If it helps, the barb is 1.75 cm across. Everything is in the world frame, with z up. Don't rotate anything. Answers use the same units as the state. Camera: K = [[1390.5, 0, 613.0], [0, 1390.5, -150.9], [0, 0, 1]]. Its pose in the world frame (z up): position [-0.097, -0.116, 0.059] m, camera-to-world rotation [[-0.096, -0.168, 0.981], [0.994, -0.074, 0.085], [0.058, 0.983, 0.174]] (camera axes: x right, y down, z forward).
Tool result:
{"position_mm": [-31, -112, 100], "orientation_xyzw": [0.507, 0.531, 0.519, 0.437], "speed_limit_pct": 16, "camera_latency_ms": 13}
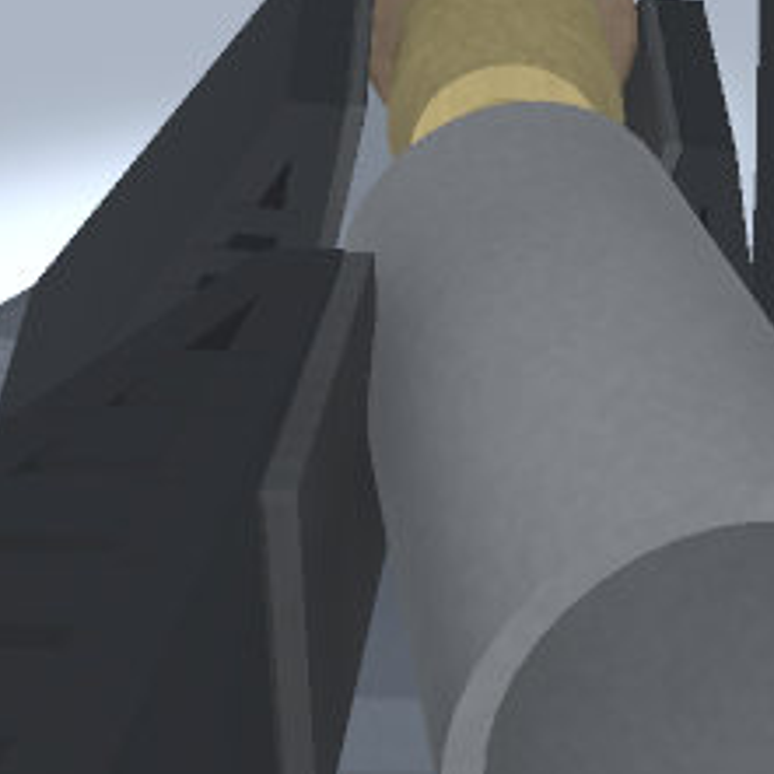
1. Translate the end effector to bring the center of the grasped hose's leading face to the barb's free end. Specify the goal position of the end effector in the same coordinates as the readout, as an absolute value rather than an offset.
[-18, -112, 99]
